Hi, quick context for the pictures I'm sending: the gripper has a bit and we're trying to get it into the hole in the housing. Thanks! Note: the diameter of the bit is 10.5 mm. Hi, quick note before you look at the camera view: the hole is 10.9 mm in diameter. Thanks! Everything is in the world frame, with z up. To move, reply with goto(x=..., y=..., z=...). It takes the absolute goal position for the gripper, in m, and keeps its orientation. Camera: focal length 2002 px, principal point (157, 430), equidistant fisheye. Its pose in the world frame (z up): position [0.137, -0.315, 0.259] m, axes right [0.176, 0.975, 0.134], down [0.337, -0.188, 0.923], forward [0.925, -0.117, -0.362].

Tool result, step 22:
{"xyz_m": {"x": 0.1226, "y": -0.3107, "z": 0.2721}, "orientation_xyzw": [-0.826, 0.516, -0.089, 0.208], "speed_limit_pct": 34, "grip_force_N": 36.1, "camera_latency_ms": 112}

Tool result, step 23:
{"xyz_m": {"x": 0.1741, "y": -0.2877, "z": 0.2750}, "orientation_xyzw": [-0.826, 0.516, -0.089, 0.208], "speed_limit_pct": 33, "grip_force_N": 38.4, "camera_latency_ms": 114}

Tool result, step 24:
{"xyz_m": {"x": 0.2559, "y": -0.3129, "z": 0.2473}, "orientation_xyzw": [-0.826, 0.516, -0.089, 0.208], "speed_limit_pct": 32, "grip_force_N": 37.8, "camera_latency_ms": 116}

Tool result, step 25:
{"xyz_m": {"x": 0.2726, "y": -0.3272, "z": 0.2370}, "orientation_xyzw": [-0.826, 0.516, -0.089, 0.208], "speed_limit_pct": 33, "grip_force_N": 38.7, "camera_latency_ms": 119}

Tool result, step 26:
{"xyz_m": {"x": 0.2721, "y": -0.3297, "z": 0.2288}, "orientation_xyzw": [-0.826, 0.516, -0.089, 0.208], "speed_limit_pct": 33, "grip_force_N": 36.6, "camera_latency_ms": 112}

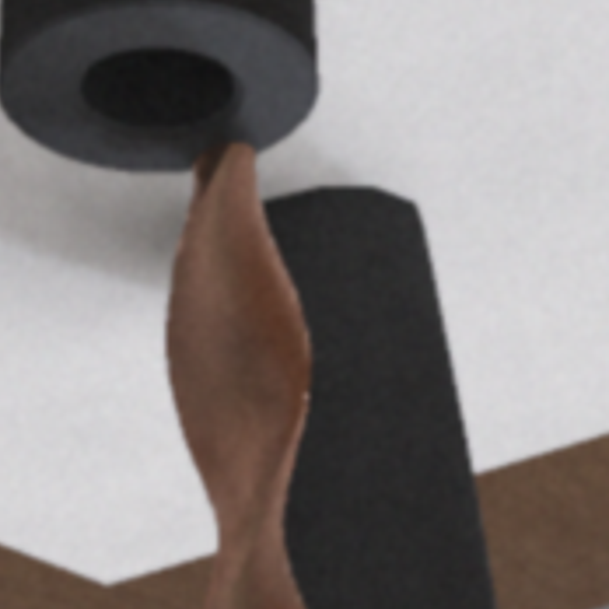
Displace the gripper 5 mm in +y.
goto(x=0.2721, y=-0.3247, z=0.2288)

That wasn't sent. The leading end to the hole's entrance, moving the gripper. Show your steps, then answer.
Now at {"x": 0.2721, "y": -0.3297, "z": 0.2288}
Move by {"x": -0.0083, "y": -0.0032, "z": -0.0020}
x: 0.2721 - 0.0083 = 0.2638
y: -0.3297 - 0.0032 = -0.3329
z: 0.2288 - 0.0020 = 0.2268
Final answer: goto(x=0.2638, y=-0.3329, z=0.2268)

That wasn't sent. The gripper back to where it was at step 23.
goto(x=0.1741, y=-0.2877, z=0.2750)
